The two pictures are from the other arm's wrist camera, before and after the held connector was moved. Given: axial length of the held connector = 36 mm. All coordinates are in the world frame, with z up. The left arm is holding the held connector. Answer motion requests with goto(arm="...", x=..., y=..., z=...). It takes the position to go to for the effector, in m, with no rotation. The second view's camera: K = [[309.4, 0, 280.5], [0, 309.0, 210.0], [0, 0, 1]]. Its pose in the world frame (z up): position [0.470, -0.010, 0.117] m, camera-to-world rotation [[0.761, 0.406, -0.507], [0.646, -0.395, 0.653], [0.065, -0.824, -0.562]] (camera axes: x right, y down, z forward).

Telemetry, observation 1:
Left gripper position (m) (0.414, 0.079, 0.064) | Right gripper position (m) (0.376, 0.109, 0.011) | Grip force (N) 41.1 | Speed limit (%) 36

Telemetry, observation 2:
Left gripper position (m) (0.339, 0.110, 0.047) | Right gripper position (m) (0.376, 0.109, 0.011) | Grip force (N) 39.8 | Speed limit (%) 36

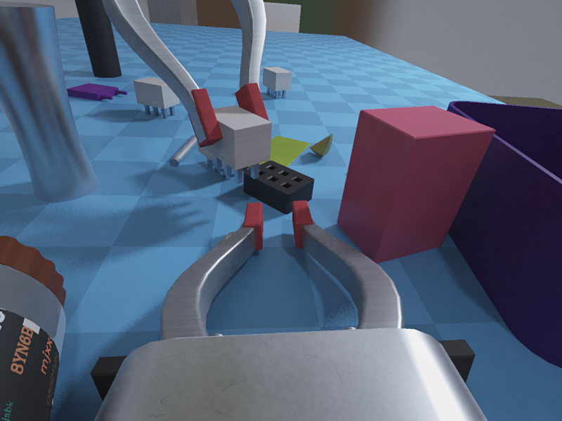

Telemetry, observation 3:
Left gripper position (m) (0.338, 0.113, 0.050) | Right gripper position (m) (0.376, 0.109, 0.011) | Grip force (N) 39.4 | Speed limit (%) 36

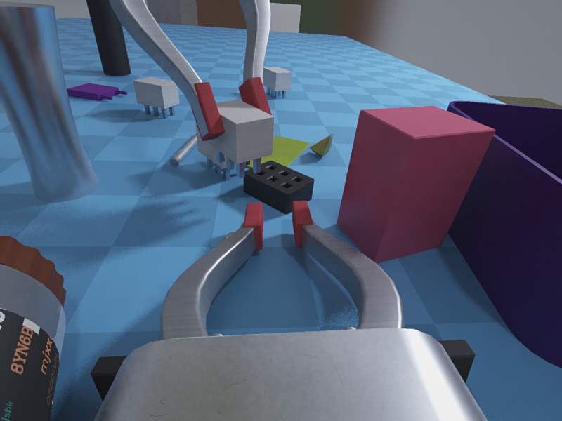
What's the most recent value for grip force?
39.4 N

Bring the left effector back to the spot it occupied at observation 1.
goto(arm="left", x=0.414, y=0.079, z=0.064)

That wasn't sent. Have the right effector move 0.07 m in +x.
goto(arm="right", x=0.446, y=0.109, z=0.011)
